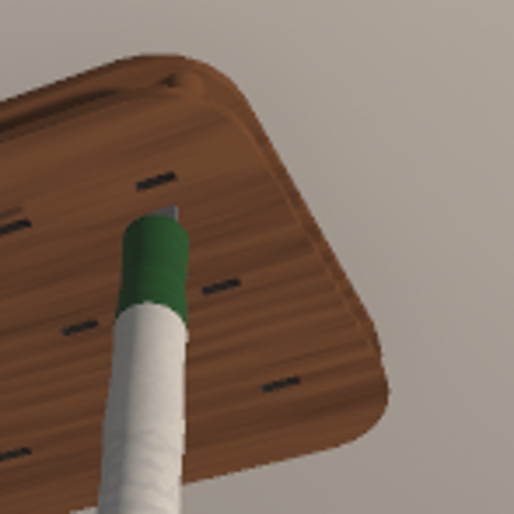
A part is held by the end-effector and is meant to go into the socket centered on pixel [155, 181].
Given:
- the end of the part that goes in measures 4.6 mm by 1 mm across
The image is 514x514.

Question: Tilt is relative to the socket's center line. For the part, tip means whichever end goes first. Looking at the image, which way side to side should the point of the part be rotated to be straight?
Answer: Left
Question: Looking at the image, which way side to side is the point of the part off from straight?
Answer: Right
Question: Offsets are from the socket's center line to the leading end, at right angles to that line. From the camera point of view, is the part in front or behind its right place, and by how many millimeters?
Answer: In front, 7.7 mm
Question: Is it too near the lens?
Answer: Yes
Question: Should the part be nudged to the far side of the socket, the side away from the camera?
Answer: Yes
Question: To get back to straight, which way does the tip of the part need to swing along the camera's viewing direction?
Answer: Toward the camera
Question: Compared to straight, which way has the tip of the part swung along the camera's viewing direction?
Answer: Away from the camera
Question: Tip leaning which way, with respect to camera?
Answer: Away from the camera.
